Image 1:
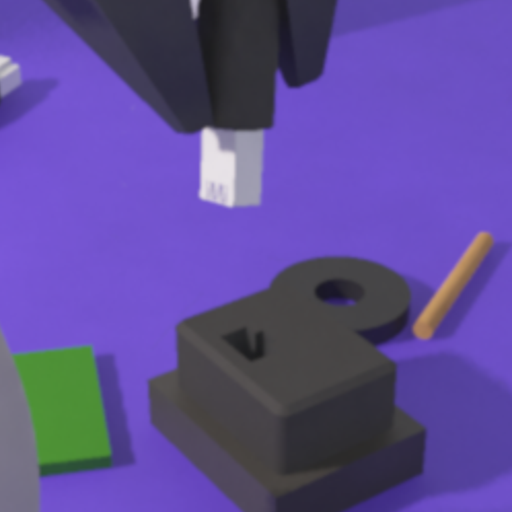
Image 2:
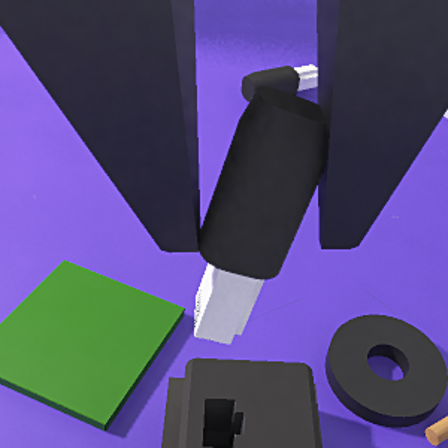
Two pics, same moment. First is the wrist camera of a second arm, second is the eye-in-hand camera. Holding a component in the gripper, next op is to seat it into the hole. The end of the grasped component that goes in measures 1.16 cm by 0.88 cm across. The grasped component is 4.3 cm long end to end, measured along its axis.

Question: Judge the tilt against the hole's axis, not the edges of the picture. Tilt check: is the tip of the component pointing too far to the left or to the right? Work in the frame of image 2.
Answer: left
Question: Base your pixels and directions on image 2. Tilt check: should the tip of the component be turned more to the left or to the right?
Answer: right
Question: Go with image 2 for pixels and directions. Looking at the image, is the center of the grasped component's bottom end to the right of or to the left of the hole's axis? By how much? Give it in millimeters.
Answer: 4.1 mm left
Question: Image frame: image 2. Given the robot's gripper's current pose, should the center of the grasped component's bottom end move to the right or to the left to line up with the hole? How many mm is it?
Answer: 4.1 mm right
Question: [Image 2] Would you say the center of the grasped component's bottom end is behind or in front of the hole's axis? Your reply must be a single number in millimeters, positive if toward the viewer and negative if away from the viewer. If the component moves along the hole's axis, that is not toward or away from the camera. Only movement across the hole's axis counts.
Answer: 0.4
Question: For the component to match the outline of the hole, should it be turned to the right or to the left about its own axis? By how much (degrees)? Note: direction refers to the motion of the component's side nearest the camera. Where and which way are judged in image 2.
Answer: 0°
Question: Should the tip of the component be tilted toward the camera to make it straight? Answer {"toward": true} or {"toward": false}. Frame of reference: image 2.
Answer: {"toward": false}
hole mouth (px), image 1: [248, 344]
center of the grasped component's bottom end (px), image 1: [230, 201]
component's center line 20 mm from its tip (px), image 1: [234, 101]
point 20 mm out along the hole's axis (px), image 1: [247, 264]
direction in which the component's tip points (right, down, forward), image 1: [-0.05, 0.96, 0.27]
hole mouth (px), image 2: [219, 422]
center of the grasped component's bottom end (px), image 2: [211, 321]
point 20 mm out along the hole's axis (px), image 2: [226, 371]
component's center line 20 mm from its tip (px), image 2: [247, 230]
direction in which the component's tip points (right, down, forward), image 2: [-0.35, 0.84, 0.41]
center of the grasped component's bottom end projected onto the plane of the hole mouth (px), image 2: [201, 422]
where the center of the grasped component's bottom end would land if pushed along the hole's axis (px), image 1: [233, 350]
